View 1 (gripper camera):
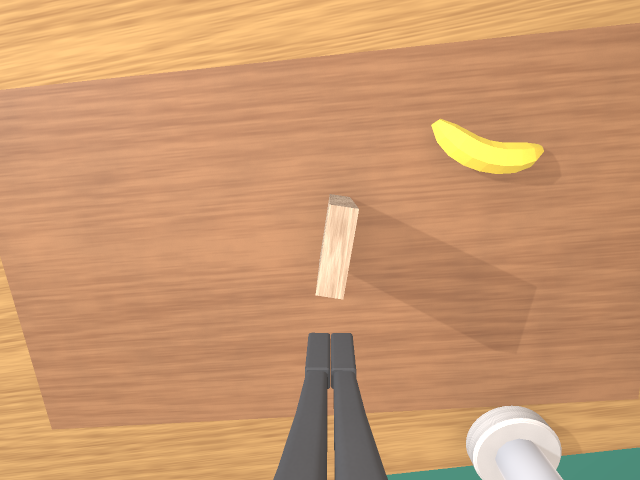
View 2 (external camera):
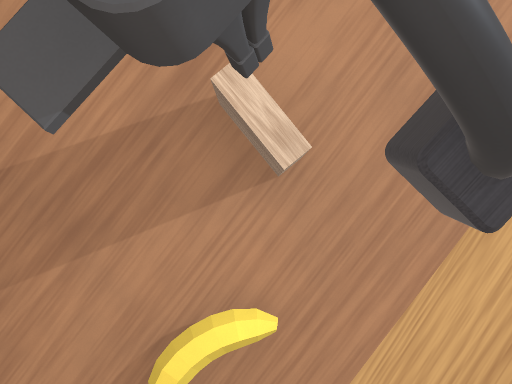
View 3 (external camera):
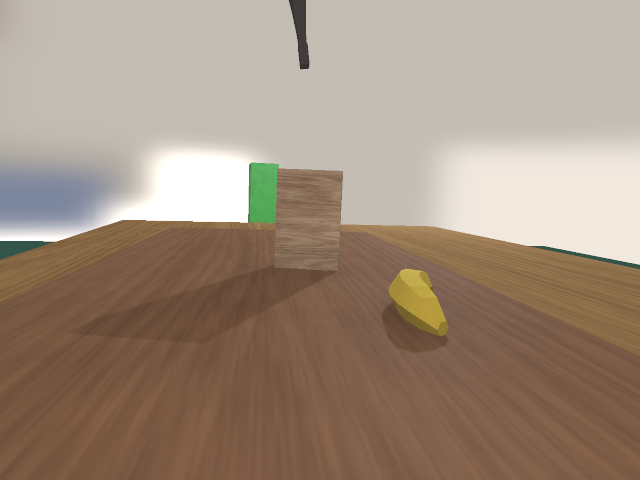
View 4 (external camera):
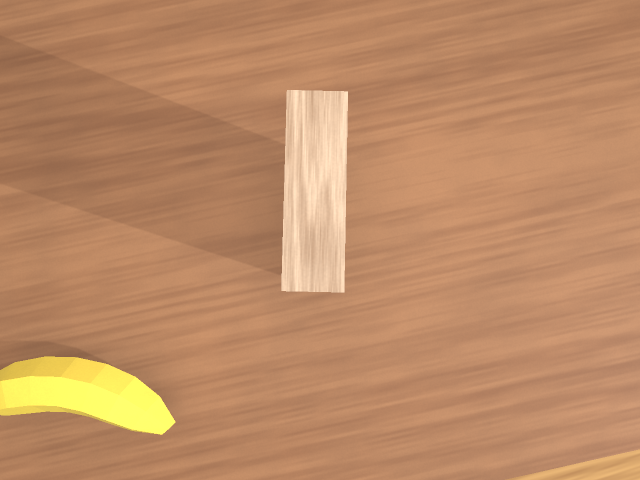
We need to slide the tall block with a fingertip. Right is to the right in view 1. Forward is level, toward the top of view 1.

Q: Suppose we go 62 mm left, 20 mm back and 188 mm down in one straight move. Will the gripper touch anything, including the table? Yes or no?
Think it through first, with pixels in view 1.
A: Path of the gripper's tip: (330, 341) to (266, 258)
Height above the table: 194 mm to 7 mm
Nothing is in the way.
Answer: No
